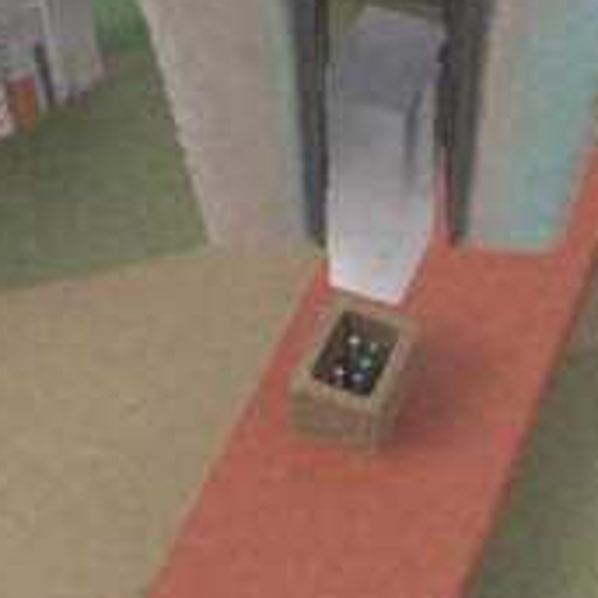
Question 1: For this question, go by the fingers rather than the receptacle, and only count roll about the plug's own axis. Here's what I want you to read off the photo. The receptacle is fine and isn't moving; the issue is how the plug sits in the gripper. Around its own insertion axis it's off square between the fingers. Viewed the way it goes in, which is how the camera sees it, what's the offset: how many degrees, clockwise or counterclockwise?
22 degrees clockwise
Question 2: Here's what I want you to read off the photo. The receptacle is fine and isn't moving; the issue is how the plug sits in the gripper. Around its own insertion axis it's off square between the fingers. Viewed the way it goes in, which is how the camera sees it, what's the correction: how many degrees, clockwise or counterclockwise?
22 degrees counterclockwise
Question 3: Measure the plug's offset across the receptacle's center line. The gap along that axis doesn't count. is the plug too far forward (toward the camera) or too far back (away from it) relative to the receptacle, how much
too far forward, 5.9 mm
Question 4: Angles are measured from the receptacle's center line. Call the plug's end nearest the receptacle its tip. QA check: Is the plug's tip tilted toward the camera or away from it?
The tip is tilted 2° toward the camera.
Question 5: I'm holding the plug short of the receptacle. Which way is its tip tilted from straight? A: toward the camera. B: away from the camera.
A
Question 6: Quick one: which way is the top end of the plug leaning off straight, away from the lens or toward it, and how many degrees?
Away from the lens, 2°
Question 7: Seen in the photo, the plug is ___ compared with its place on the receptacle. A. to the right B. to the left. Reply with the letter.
A
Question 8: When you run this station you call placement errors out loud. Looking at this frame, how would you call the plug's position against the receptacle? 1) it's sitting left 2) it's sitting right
2
